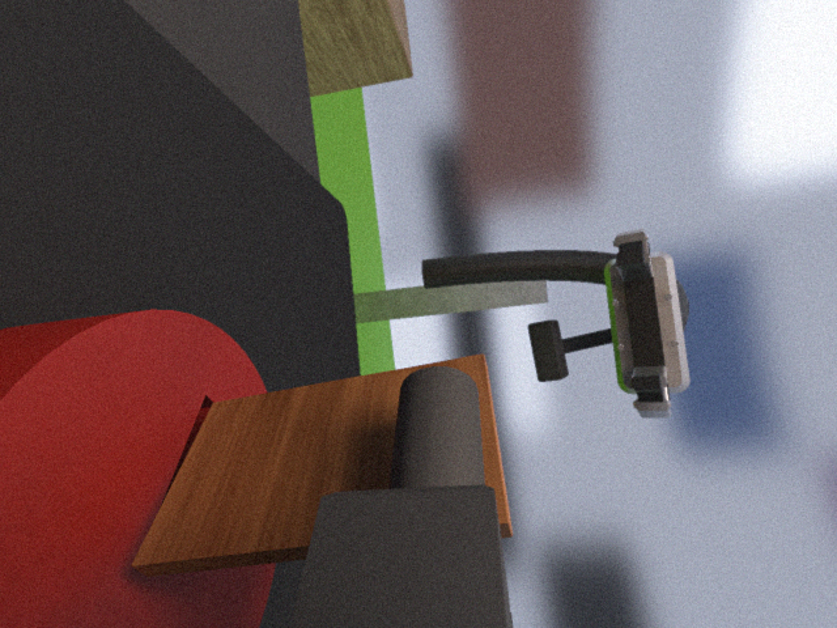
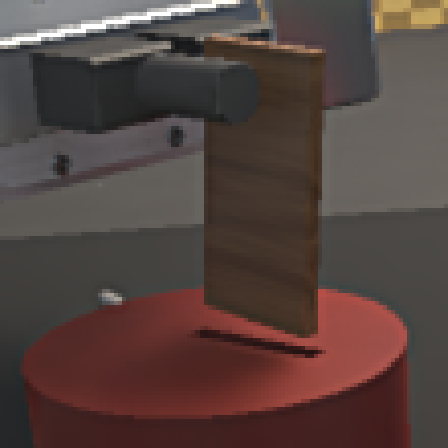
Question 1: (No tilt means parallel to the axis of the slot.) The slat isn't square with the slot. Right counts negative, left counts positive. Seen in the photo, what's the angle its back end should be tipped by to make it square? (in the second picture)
5°
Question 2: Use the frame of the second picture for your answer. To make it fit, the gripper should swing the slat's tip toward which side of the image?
Right
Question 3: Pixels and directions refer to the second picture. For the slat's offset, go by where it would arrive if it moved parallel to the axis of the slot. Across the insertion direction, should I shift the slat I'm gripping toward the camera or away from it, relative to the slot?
I should shift it toward the camera.
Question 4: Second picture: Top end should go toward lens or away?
toward
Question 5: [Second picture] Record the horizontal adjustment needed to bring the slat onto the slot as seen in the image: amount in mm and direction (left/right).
0.9 mm left
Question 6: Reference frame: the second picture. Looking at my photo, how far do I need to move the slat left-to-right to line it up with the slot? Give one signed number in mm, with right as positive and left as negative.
-0.9 mm
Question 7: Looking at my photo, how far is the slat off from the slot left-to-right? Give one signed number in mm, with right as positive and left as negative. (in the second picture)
+0.9 mm
